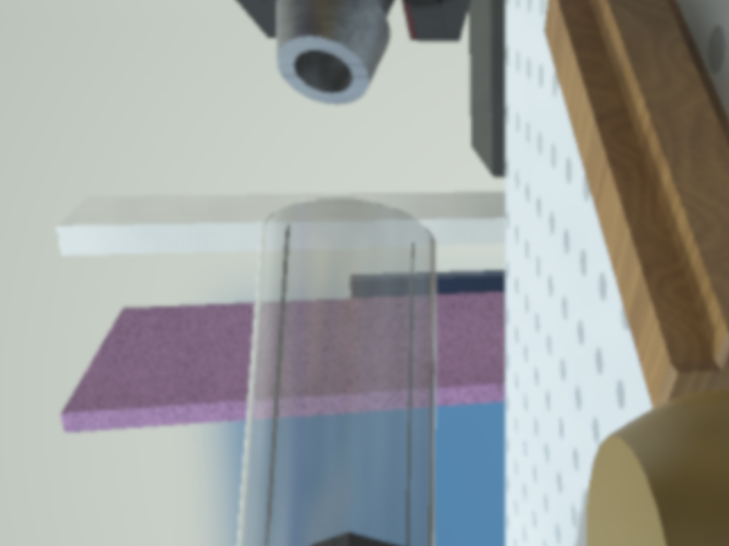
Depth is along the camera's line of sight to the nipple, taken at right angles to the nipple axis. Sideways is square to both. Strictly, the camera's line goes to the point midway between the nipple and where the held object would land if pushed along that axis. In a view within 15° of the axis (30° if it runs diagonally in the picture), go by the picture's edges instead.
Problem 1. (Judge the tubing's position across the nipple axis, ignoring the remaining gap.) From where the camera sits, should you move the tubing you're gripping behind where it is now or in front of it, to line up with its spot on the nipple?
In front

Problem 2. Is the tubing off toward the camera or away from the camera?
away from the camera

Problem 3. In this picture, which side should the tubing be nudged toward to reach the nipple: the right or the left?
It should be nudged toward the left.

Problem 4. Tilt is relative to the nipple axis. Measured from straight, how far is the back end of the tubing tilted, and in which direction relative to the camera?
5°, away from the camera

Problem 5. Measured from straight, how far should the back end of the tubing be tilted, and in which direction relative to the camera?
5°, toward the camera

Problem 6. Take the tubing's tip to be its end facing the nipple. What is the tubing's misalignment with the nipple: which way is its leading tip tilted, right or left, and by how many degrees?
Left, 7 degrees
